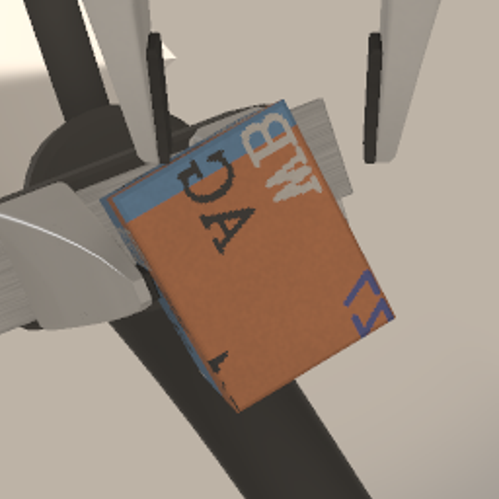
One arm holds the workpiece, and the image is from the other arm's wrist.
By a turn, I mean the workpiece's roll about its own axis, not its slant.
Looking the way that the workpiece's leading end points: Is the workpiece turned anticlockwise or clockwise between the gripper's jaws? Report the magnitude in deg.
clockwise, 9°
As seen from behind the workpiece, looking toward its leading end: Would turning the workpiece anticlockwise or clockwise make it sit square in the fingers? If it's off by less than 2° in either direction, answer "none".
anticlockwise
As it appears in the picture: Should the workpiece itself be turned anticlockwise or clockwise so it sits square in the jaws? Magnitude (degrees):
clockwise, 9°
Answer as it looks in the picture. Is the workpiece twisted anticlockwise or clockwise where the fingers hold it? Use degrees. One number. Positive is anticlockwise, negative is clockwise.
9
